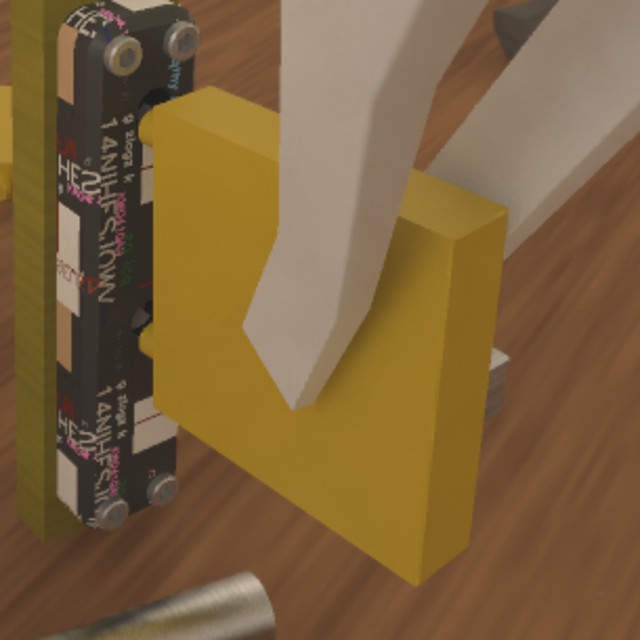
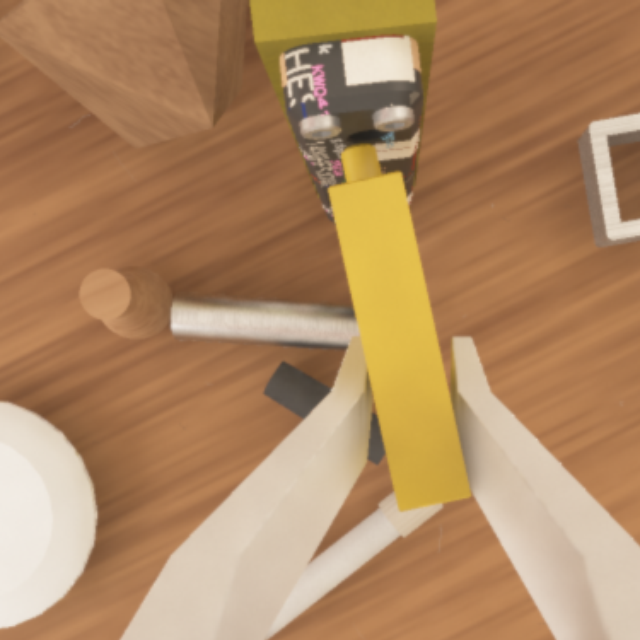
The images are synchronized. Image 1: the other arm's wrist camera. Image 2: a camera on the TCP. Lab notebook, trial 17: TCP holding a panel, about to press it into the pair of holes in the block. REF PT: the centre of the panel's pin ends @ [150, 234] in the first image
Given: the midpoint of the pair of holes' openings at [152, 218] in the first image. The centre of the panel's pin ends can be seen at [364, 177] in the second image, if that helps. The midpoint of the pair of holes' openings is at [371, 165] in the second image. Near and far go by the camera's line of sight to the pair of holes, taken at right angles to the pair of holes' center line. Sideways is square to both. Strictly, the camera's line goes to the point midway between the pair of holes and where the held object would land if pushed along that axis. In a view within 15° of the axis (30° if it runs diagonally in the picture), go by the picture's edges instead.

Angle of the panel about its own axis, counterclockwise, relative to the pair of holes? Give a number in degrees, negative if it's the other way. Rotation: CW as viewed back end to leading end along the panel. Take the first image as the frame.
+1.2
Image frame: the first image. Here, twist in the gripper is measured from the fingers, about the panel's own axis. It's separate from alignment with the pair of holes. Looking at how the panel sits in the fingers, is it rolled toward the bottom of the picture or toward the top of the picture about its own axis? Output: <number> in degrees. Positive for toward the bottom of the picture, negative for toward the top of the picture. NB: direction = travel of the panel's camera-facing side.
0.0
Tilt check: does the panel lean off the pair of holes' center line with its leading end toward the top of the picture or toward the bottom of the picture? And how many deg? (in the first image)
4.7° down
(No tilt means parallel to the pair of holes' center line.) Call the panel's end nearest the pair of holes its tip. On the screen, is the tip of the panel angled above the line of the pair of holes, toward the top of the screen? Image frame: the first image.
No
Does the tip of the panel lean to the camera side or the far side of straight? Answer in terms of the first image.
It leans to the camera side, by 3.2°.
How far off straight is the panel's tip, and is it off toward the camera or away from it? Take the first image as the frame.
3.2°, toward the camera
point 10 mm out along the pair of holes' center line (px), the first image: [186, 241]
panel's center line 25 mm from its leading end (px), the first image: [251, 290]
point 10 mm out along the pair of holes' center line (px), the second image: [377, 213]
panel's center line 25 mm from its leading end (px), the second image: [389, 293]
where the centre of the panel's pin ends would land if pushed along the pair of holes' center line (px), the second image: [363, 168]
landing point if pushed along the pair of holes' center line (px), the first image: [143, 230]
